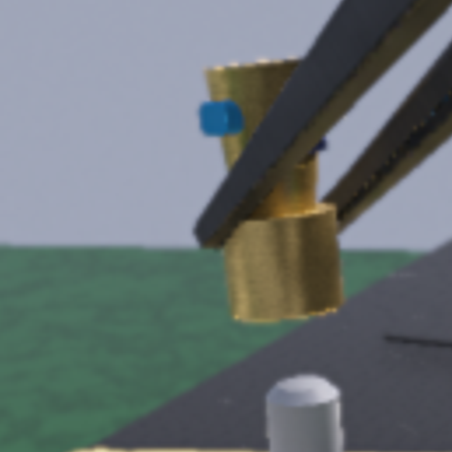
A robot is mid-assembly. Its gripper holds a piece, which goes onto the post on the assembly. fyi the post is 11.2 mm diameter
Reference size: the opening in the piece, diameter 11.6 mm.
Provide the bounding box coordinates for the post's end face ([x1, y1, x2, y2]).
[277, 376, 325, 390]
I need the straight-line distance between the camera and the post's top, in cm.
23.9 cm
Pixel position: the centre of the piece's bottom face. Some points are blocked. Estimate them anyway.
(287, 309)
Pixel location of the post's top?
(301, 383)
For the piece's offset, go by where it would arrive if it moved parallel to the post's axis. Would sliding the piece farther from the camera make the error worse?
Yes
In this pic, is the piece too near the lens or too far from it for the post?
Too far
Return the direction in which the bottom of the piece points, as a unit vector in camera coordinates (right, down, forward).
[0.12, 0.97, 0.21]
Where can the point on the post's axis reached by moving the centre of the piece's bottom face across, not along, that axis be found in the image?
(296, 321)
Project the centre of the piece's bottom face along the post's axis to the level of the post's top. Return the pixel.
(291, 369)
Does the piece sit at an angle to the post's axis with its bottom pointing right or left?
right
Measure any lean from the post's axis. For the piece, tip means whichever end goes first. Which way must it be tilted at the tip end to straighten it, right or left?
left
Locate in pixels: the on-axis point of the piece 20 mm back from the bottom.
(274, 182)
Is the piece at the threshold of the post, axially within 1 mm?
no
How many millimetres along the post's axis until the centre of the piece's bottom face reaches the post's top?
10 mm
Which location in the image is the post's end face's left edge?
(277, 385)
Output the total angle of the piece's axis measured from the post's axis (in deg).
4
